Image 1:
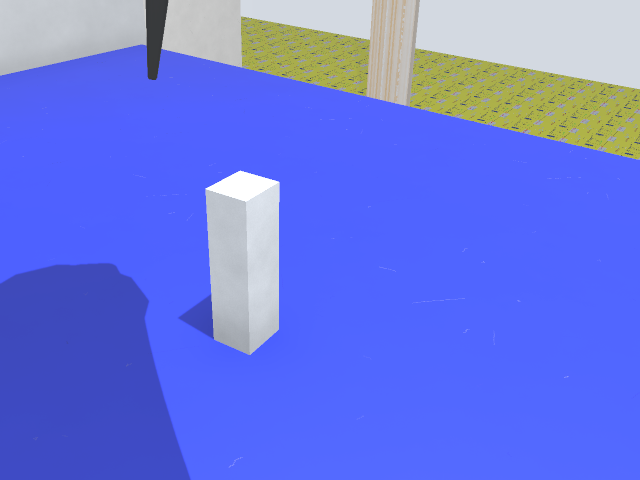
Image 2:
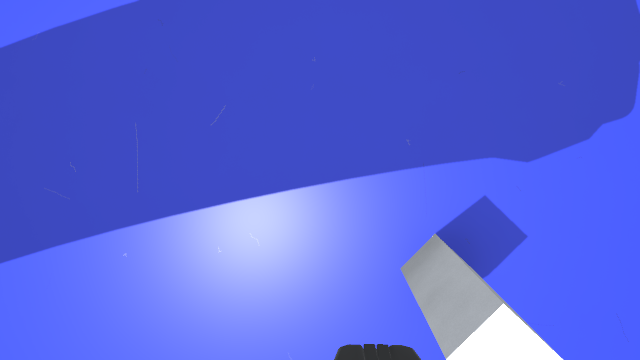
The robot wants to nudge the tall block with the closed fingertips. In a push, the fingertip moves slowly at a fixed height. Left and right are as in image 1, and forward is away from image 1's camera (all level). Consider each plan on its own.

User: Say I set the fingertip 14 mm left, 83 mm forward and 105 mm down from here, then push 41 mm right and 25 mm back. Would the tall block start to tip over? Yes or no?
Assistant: Yes

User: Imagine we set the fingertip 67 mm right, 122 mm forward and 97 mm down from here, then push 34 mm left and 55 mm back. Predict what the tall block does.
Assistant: It starts to tip over.

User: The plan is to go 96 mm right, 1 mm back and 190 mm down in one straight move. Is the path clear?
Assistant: Yes.

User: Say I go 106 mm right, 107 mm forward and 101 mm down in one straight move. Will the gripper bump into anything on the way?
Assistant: No
